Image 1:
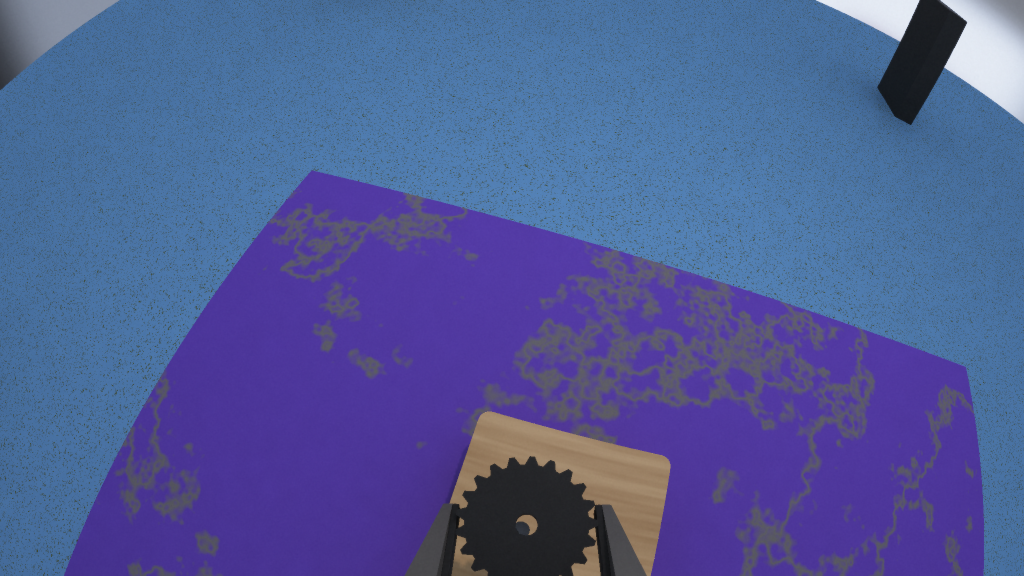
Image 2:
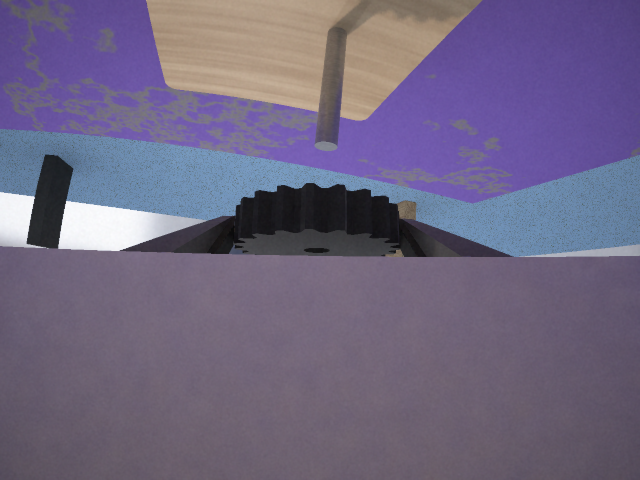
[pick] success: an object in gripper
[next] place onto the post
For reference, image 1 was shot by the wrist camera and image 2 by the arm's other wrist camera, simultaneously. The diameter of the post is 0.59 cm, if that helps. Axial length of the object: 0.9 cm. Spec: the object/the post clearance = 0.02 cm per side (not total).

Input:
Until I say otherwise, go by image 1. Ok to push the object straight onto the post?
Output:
Not yet. Swing the object's tail end 5° right and 5° up in the image, pivoting on its leading end. Then guide it straight on.
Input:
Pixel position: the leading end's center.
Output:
[526, 525]
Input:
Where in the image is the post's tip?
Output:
[520, 530]
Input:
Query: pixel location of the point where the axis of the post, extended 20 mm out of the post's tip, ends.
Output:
[525, 523]
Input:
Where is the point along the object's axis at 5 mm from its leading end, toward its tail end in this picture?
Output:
[526, 524]
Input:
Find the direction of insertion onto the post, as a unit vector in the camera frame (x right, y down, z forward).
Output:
[-0.06, 0.58, 0.81]
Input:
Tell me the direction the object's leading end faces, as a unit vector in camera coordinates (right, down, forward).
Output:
[0.02, 0.51, 0.86]
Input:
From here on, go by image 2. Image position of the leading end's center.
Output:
[317, 214]
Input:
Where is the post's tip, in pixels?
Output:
[325, 146]
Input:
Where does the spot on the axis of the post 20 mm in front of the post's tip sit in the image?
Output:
[318, 223]
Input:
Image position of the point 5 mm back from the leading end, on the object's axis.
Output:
[317, 234]
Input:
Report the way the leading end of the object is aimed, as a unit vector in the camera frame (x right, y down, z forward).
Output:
[0.01, -0.97, 0.22]
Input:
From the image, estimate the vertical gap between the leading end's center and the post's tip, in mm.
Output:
17.9 mm
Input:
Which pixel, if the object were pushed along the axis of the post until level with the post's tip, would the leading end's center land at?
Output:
[324, 145]
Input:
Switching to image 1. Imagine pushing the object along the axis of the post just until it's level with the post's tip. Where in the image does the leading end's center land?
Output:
[522, 531]
